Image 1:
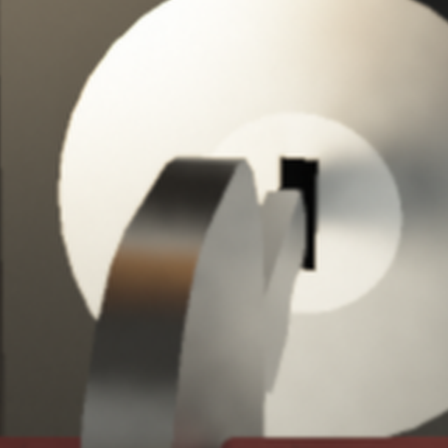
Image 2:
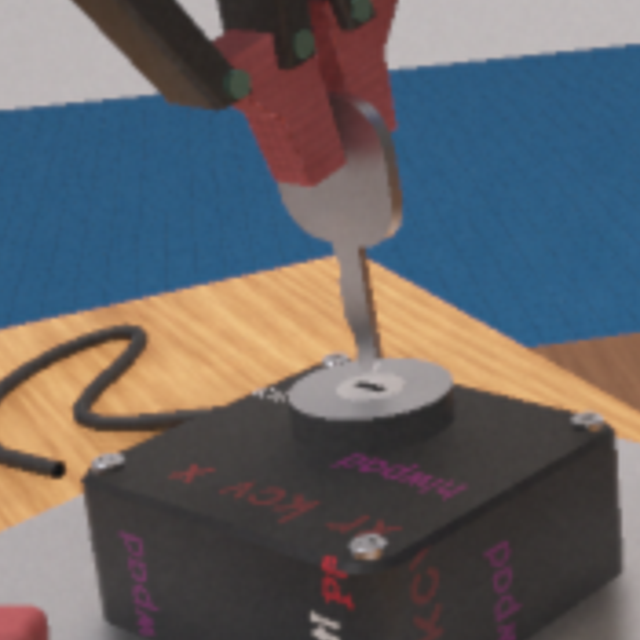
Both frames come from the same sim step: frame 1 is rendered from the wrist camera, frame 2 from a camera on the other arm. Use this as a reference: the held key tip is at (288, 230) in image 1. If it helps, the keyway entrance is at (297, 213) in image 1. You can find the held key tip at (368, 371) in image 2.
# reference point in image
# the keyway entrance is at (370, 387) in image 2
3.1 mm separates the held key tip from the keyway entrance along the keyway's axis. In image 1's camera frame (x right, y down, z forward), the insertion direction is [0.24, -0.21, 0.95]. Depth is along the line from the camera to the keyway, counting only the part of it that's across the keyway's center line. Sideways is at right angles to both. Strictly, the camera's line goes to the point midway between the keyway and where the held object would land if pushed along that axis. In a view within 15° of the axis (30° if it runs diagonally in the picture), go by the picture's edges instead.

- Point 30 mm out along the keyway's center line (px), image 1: (179, 408)
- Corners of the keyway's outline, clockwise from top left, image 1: (278, 155), (319, 158), (316, 271), (276, 268)
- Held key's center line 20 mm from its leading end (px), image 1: (247, 353)
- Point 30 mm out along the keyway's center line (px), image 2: (354, 230)
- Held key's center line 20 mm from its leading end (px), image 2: (352, 270)
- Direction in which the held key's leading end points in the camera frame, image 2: [0.10, 0.93, 0.36]
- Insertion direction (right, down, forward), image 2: [0.06, 0.95, 0.29]
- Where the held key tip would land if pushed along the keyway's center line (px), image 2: (370, 386)
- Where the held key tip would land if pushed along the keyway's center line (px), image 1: (297, 215)

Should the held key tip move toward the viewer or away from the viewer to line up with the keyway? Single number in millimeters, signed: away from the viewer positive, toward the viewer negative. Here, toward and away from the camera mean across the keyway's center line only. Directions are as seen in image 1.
0

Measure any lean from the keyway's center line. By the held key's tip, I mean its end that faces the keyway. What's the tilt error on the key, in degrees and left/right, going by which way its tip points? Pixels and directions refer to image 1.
4° left

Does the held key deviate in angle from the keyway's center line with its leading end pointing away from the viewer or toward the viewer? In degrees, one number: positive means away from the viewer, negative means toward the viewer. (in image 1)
3

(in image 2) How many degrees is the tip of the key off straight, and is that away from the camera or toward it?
4°, away from the camera

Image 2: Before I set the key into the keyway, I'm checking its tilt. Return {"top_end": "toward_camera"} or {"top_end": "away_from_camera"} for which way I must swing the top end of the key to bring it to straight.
{"top_end": "away_from_camera"}
